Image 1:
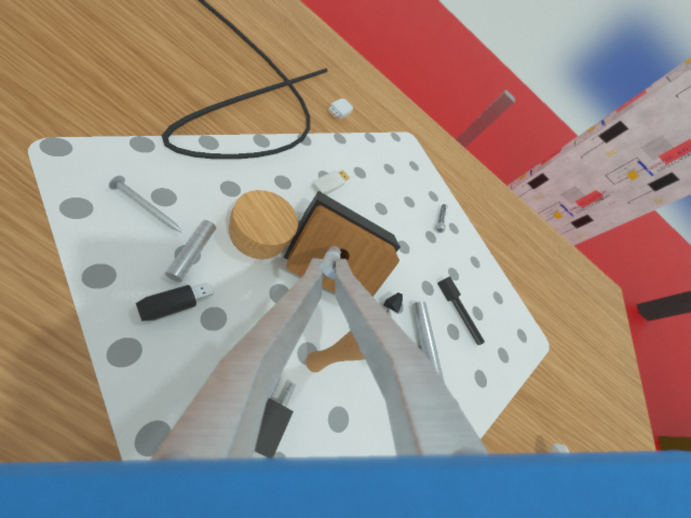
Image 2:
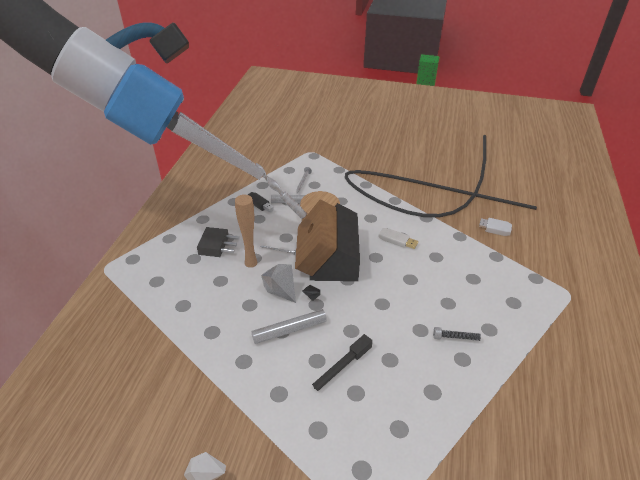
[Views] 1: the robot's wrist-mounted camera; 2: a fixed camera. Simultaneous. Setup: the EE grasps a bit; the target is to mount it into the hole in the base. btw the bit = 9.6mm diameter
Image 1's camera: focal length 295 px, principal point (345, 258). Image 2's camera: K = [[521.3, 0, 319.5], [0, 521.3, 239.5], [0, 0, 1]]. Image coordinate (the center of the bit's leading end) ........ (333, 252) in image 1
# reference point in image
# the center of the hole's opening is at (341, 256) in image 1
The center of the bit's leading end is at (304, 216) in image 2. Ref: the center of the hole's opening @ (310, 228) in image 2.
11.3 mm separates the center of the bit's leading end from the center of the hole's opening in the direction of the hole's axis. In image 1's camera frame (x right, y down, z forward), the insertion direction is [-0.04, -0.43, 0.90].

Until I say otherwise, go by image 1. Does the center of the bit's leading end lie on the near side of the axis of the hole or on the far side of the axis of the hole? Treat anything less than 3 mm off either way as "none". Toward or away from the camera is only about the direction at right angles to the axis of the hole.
near side
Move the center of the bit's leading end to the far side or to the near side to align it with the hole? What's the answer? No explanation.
far side
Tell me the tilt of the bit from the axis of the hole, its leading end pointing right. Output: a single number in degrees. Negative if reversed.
1
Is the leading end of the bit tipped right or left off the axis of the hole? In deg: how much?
right, 1°
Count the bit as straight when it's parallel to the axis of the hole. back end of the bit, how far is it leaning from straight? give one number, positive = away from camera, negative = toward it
-19°
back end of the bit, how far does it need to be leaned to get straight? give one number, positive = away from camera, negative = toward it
+19°
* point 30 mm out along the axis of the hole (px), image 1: (342, 275)
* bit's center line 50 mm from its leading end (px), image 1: (331, 261)
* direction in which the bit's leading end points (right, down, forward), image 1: [-0.01, -0.13, 0.99]
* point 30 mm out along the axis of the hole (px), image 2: (288, 217)
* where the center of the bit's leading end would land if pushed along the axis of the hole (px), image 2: (312, 220)
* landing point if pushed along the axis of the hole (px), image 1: (333, 246)
